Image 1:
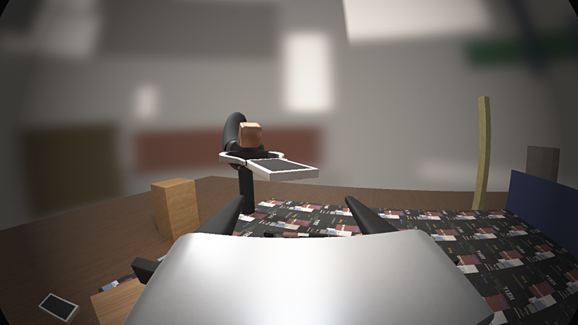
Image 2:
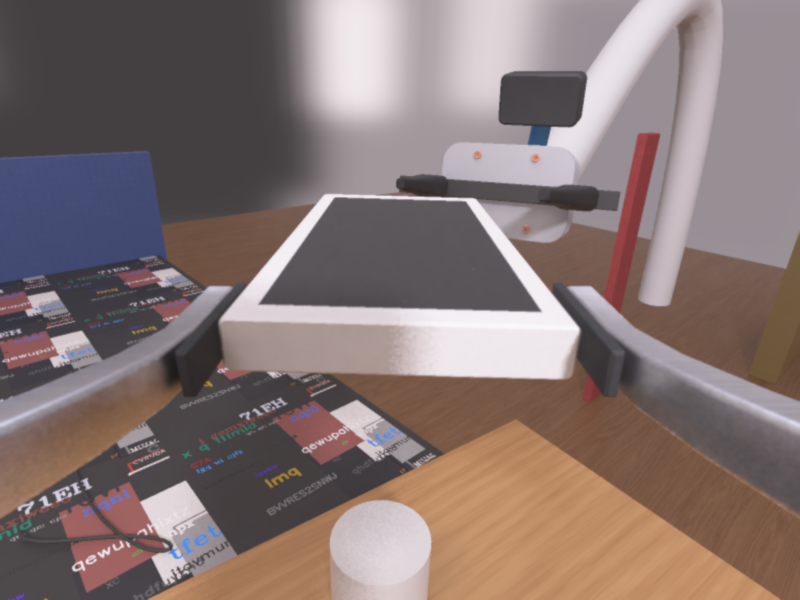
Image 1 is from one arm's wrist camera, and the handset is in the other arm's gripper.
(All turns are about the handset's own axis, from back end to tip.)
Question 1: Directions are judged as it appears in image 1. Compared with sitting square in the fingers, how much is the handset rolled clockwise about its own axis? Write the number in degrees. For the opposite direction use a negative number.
-2

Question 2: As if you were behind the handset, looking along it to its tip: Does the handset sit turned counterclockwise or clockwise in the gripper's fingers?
clockwise

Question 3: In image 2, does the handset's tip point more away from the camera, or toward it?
away
